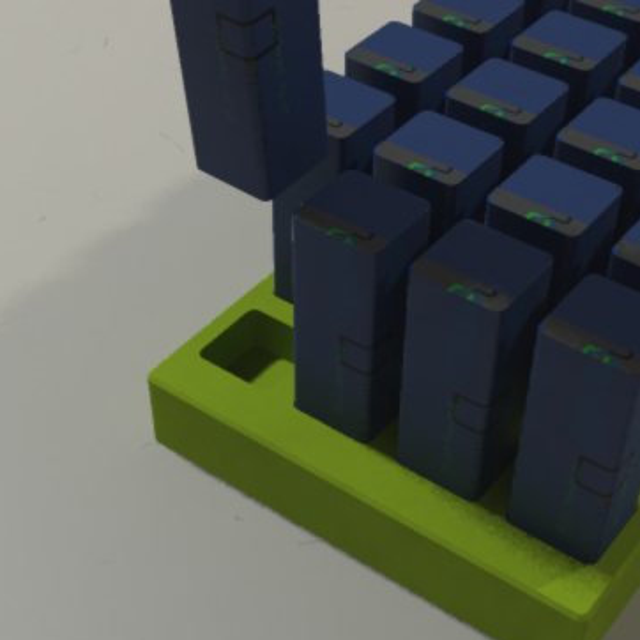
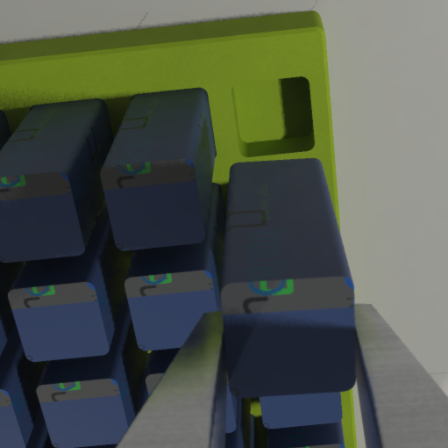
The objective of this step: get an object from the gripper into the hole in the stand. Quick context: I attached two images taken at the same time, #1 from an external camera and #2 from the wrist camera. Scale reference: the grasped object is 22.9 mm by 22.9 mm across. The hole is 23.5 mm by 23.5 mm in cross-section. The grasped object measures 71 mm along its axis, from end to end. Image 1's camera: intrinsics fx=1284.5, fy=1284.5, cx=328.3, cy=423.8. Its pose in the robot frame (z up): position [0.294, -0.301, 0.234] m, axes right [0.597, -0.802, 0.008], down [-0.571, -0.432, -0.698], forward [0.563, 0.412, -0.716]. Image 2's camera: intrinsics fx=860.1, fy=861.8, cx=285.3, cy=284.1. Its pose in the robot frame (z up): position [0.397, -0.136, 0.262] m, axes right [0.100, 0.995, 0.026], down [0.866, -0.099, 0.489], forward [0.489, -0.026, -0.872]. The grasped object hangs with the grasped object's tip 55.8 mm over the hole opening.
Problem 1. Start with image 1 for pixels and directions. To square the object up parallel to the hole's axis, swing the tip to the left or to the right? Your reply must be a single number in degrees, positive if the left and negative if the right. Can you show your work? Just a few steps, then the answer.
Tip at (262, 159)
30 mm back along its center line: (249, 44)
If it were straight, that would be at (258, 40)
The difference has a component of 9.4 px to the left
At about 4.72 px/mm, that's 9.4 / 4.72 = 2.0 mm
Its rear end leans asin(2.0 / 30) = 4° that way, so its tip points to the right
=> 4

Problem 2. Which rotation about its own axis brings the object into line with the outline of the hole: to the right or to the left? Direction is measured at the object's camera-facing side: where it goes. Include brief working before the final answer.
Across its tip, its midline runs from (229, 185) to (295, 134)
Matched to the hole, that would run from (231, 186) to (293, 134)
So it's rolled about 3° to the left
=> Right

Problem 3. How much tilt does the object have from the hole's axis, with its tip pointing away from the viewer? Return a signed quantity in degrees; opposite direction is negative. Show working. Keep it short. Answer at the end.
If it were straight, the object would be seen about 56° from end-on
It's seen about 53° from end-on
Its rear end leans 56 - 53 = 3° toward the viewer, so its tip points away from the viewer
=> 3

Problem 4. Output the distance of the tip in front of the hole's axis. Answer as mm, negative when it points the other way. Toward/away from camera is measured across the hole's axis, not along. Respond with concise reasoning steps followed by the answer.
Image 1: tip at (262, 159), hole at (259, 348)
Image 2: tip at (278, 204), hole at (273, 117)
Let g be the gap along the axis, d the offset away from image 1's camera, and s the offset to the right in image 1
s ≈ 2.5 mm
In image 1 it looks 43.2 mm out along the axis: 0.74 g + 0.67 d = 43.2
In image 2 it looks 0.1 mm across the axis (right is positive): 0.69 d - 0.72 s = 0.1
Solving: g = 55.9 mm, d = 2.8 mm
=> -2.8

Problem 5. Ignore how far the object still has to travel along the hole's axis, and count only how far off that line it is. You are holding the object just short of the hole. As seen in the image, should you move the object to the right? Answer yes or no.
No

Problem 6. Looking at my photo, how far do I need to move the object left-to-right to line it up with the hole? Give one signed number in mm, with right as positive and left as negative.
-2.5 mm
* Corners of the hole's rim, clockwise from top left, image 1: (195, 354), (252, 307), (323, 342), (266, 393)
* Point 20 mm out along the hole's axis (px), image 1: (257, 288)
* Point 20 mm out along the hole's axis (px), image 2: (274, 140)
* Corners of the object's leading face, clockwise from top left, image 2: (228, 162), (322, 157), (325, 244), (235, 249)
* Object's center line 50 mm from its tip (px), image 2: (285, 288)
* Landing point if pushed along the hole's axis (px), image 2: (274, 129)
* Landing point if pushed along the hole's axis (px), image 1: (269, 340)

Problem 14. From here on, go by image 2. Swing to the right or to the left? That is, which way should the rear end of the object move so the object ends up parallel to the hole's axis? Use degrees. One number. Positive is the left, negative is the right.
1
